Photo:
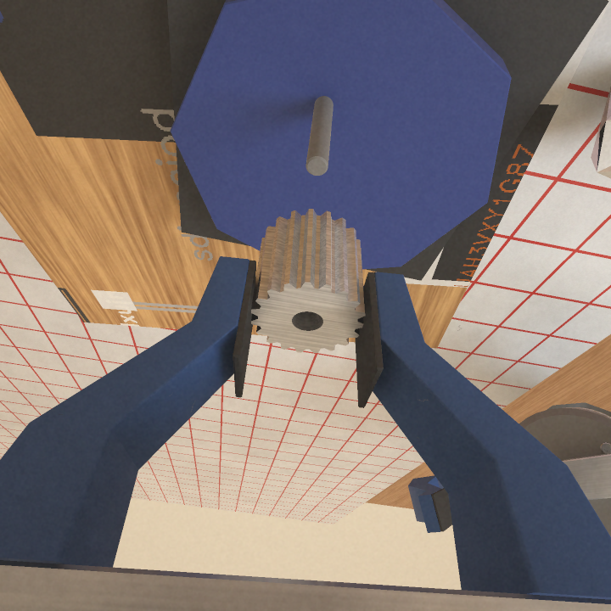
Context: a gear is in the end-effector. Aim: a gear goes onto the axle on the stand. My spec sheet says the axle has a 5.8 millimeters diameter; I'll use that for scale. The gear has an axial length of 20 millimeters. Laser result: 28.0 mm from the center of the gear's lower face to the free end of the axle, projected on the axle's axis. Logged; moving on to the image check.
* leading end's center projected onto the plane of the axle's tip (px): (318, 174)
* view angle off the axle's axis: 34°
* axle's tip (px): (316, 167)
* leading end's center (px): (310, 249)
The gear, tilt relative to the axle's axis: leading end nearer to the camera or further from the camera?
further
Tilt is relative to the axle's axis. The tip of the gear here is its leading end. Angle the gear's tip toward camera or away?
toward
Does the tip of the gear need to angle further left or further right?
Further right
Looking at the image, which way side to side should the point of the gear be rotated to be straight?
Right
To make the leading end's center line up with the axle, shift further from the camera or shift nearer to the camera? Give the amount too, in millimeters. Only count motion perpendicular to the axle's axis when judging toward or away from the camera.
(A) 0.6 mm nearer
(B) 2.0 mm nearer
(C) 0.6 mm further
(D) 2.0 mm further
B
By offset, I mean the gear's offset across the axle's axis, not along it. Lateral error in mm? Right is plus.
0.7 mm
